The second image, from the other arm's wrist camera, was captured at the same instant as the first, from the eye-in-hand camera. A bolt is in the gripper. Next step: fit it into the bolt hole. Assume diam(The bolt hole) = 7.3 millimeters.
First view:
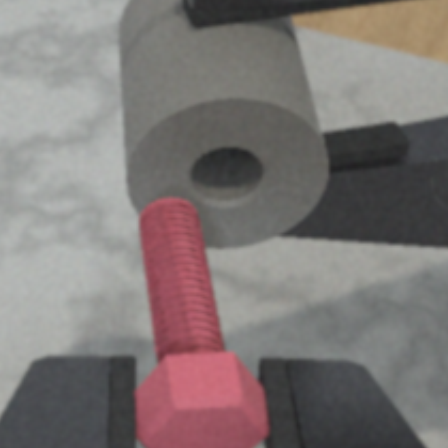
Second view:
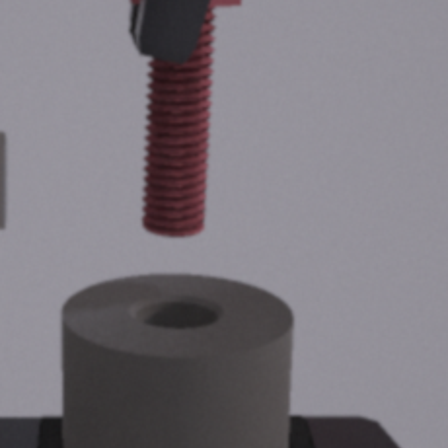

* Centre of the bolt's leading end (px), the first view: (168, 219)
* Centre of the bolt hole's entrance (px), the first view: (227, 177)
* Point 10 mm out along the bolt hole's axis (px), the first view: (238, 249)
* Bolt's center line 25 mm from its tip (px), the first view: (204, 434)
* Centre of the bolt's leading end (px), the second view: (172, 227)
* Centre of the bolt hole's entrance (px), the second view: (176, 311)
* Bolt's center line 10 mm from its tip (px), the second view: (177, 121)
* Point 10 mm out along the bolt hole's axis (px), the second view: (178, 201)
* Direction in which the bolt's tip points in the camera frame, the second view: [-0.02, 0.95, 0.30]
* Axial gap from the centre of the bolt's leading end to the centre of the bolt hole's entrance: 6 mm
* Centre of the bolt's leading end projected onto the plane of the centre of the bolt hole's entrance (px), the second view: (172, 286)
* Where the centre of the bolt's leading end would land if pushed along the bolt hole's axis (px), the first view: (164, 178)
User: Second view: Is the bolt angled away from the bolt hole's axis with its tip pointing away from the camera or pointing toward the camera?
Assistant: Away
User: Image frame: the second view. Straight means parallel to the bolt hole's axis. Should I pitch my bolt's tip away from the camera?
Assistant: No.
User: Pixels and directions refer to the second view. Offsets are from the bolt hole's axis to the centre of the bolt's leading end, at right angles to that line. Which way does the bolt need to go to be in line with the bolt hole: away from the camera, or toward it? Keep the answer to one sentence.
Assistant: It needs to go toward the camera.
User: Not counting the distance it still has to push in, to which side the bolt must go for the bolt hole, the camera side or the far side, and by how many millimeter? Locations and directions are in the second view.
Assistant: To the camera side, 6 mm.
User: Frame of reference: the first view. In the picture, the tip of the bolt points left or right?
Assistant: left
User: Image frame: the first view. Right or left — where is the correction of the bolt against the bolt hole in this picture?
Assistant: Right
